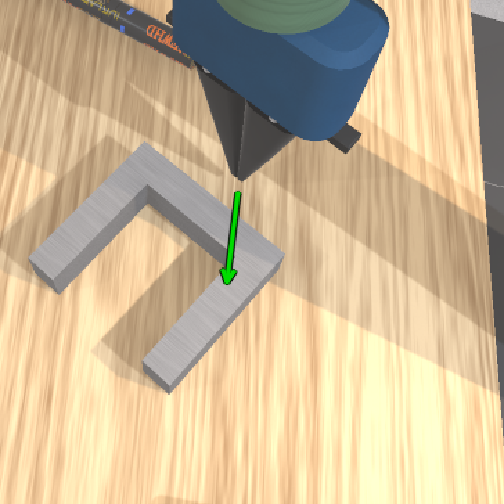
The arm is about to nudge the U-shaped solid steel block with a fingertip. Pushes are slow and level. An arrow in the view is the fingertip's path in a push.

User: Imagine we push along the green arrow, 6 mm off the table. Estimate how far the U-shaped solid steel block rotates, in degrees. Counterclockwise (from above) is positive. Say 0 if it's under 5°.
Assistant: -22
